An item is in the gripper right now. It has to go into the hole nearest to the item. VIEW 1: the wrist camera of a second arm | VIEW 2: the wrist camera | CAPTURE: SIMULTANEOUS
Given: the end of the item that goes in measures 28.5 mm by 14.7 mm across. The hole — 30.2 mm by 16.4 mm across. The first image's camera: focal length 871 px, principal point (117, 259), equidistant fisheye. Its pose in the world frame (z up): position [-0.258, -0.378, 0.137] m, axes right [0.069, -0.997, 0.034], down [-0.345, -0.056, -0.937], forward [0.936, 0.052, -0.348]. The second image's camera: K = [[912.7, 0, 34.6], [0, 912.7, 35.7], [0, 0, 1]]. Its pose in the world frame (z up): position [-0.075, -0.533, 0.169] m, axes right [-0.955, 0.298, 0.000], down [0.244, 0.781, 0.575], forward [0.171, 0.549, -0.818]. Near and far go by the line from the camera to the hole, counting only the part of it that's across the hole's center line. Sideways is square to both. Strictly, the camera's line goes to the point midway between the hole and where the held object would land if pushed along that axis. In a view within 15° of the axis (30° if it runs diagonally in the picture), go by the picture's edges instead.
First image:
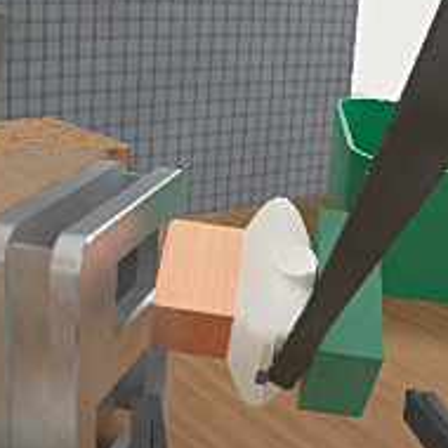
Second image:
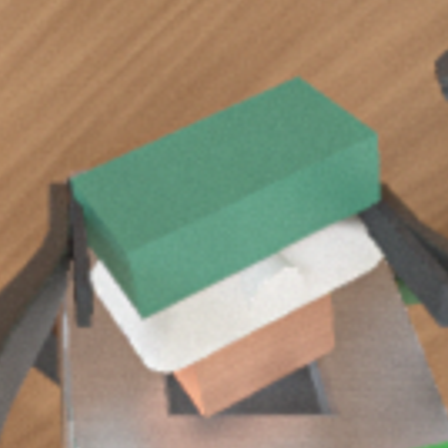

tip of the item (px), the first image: (159, 281)
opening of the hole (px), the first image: (140, 277)
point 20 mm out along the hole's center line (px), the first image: (222, 291)
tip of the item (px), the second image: (248, 357)
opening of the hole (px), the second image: (244, 372)
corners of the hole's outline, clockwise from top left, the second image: (161, 337), (311, 337), (333, 410), (171, 410)
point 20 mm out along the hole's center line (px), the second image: (258, 306)
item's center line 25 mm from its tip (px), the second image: (235, 265)
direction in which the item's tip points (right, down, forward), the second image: [0.21, 0.84, 0.51]
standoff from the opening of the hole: 4.8 mm
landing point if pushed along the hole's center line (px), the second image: (245, 372)
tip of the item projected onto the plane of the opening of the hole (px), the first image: (140, 278)
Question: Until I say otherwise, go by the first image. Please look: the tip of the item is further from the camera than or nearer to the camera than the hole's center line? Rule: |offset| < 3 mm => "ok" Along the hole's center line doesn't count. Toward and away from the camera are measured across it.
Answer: ok
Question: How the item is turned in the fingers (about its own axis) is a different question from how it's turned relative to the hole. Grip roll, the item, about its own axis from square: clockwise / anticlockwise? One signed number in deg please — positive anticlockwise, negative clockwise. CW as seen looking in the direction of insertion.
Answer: 23
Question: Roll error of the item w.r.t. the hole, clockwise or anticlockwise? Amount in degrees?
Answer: anticlockwise, 23°
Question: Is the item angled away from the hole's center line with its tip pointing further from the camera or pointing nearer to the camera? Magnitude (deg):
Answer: nearer, 13°
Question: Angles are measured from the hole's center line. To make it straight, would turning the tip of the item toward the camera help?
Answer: No
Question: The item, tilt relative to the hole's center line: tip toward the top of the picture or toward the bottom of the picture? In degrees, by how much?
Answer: down, 1°
